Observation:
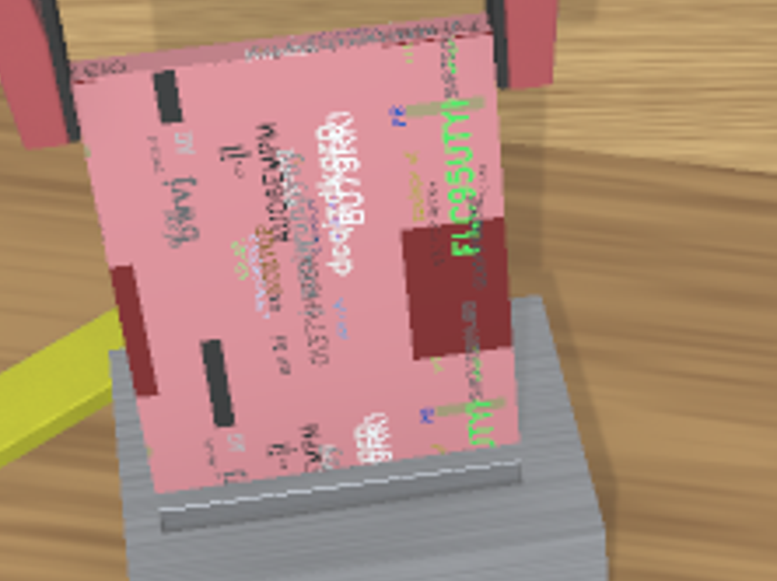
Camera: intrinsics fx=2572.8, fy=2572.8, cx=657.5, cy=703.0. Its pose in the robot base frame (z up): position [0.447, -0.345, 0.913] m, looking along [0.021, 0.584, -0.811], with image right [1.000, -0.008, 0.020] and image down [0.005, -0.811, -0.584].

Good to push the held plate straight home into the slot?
Yes. It's lined up and straight, so guide it straight in.
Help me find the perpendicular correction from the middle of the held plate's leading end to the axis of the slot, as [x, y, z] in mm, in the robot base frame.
[0.0, 0.0, 0.0]
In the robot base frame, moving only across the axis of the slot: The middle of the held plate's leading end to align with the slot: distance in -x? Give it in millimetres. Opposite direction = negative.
0.0
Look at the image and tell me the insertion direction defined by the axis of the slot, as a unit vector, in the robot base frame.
[0.02, -0.13, -0.99]
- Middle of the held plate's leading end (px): (337, 458)
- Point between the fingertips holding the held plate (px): (288, 97)
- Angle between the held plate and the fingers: 0.0°
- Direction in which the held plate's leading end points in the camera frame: [0.01, 0.68, 0.73]
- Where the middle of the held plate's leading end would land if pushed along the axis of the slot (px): (342, 496)
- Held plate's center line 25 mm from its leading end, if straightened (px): (324, 353)
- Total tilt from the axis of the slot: 0.3°
